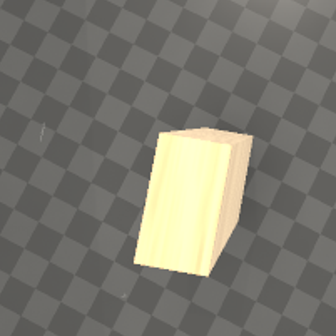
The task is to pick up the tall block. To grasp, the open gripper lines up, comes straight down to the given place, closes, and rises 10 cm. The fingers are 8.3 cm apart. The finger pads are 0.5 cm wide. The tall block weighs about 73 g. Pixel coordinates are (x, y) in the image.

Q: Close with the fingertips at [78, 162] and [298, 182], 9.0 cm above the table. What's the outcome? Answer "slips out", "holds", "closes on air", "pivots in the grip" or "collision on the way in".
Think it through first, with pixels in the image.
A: Way in: clear.
The fingers overlap it by 0.6 cm from their tips.
Width at the pads: 2.6 cm
Once gripped, the pads press on it about 5° from head-on.
Weight: about 73 g
Center of mass: [206, 185], 1.1 cm horizontally from the middle of where it's gripped
The pads can hold that.
Answer: holds
